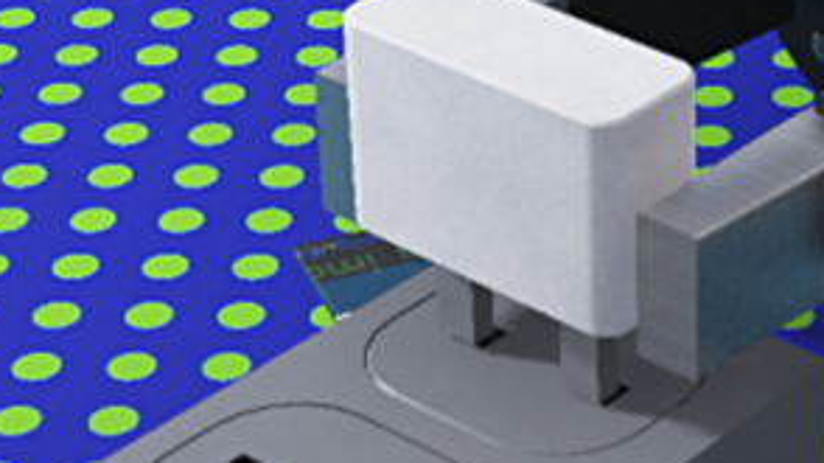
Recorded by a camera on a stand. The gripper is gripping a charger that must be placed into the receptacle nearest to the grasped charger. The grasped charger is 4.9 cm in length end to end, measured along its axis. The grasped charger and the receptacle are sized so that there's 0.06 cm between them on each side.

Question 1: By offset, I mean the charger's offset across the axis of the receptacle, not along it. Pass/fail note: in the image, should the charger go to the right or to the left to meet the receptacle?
To the right
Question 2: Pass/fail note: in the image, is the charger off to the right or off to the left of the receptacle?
Off to the left
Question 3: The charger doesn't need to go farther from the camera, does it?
Yes, it does.
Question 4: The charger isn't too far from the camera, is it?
No, it isn't.
